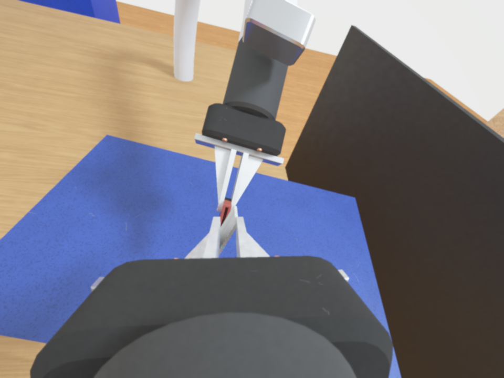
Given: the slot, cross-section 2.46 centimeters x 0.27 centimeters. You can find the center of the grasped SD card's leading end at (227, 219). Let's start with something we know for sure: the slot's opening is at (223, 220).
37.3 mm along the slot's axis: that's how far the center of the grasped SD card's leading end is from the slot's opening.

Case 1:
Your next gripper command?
Turn the grasped SD card 16° counterclockwise, as seen from its rear end. Move the grasped SD card 2.7 mm left and 16.5 mm away from the camera. Then slide it straight in.

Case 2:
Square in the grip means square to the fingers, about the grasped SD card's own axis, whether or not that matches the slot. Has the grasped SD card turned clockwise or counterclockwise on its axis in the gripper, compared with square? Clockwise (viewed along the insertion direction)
clockwise
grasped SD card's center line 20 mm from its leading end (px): (226, 231)
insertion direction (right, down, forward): [-0.09, -0.26, 0.96]
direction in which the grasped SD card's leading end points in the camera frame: [-0.10, -0.26, 0.96]
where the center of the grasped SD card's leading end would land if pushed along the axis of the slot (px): (227, 203)
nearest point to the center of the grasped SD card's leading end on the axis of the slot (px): (222, 239)
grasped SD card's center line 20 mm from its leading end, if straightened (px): (226, 231)
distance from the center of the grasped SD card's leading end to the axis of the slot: 16.7 mm
